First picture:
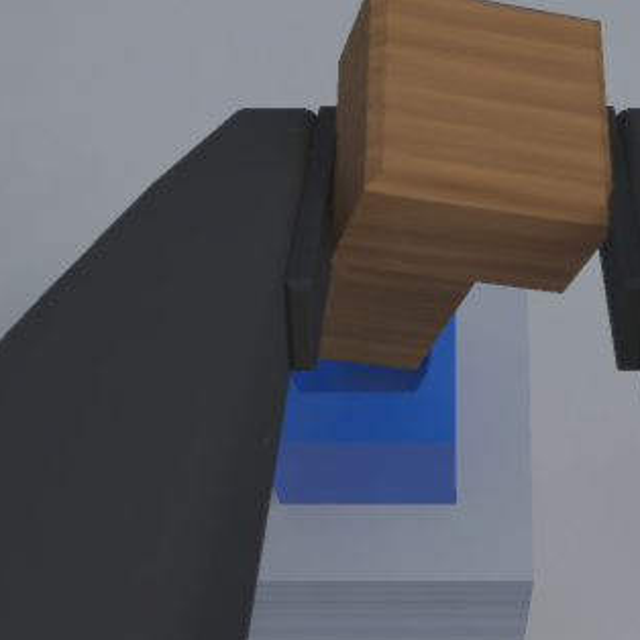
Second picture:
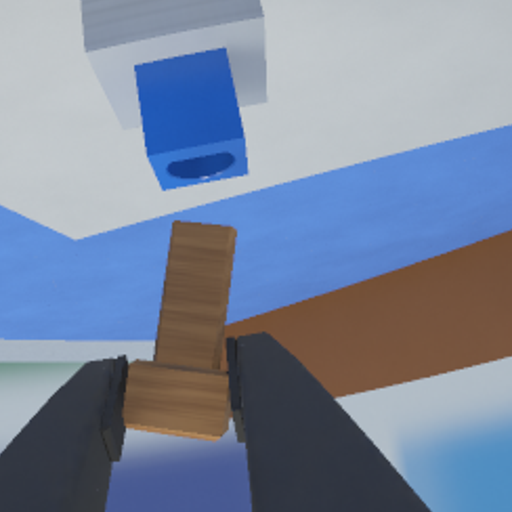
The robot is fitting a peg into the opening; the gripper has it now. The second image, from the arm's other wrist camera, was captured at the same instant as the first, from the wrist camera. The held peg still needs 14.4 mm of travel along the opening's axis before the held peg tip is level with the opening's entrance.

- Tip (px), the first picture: (361,326)
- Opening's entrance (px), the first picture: (359,349)
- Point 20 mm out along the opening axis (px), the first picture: (345,265)
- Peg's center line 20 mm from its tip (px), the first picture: (420,222)
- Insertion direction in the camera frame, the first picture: [0.00, 0.50, 0.87]
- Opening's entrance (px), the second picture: (200,165)
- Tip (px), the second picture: (204,227)
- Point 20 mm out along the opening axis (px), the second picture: (217,258)
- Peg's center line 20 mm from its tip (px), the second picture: (190,331)
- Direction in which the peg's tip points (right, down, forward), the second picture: [0.13, -0.97, 0.20]
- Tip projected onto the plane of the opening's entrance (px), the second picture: (193,160)
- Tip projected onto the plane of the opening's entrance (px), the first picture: (370,382)
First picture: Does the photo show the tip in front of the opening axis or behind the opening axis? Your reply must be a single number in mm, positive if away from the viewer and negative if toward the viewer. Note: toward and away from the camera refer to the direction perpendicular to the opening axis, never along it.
-4
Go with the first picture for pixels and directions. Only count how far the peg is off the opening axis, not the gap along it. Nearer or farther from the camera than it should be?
nearer
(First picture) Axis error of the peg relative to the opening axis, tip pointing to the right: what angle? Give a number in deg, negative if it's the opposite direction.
-17
